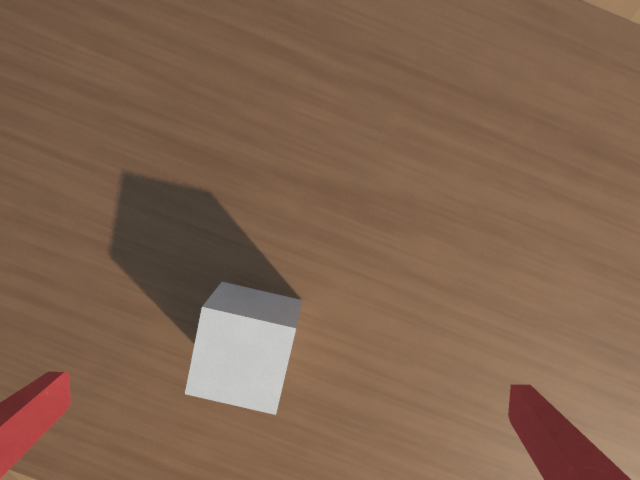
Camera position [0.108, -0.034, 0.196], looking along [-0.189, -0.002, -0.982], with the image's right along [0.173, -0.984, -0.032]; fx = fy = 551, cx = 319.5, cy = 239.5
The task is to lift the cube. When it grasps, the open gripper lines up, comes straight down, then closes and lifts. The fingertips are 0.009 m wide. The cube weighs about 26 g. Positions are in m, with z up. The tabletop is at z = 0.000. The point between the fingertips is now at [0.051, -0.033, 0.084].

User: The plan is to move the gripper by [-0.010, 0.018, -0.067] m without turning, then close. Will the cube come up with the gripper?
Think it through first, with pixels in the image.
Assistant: Open fingertips: [110, 318] and [391, 325]
Their height above the table: 0.016 m
Way in: clear.
The fingers overlap it by 0.014 m from their tips.
Width at the pads: 0.032 m
Once gripped, the pads press on it about 5° from head-on.
Weight: about 26 g
Center of mass: [247, 344], 0.010 m horizontally from the middle of where it's gripped
The pads can hold that.
Answer: Yes

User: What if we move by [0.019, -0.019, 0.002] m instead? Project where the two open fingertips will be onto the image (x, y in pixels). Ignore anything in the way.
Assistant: [161, 326] and [622, 338]

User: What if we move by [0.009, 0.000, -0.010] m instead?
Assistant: [93, 333] and [505, 344]

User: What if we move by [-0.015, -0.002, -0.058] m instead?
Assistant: [155, 352] and [448, 359]
